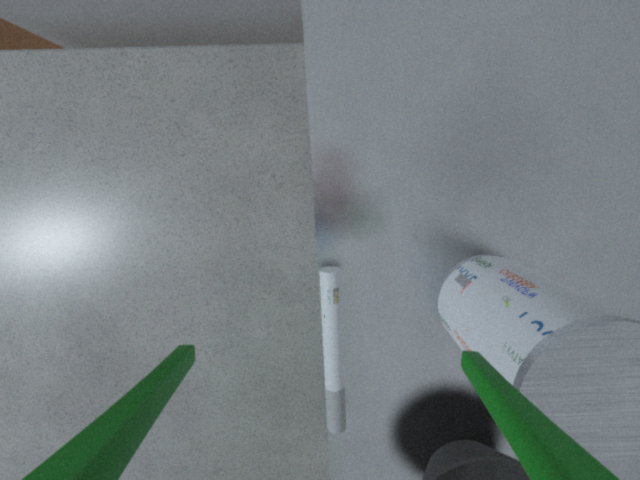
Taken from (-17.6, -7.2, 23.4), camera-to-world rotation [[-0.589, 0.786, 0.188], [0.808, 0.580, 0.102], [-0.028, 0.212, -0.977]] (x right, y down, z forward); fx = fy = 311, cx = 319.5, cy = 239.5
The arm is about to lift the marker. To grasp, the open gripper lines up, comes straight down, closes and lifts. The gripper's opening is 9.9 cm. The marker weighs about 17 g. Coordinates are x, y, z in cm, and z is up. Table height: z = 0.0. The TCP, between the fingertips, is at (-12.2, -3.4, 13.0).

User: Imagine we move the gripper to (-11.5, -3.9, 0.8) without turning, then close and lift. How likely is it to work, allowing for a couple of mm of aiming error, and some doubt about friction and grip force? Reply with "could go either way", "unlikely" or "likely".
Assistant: unlikely

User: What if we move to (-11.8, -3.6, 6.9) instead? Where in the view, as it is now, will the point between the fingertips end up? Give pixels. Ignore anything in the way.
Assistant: (320, 295)

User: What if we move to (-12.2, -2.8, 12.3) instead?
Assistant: (338, 353)

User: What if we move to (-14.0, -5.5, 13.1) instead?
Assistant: (310, 286)

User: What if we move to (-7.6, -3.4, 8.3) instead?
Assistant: (277, 365)

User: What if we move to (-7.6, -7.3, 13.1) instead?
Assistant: (172, 385)

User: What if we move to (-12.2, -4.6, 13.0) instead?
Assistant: (298, 336)

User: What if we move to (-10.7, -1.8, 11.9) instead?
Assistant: (336, 385)

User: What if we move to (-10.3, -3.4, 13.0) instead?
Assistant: (297, 390)
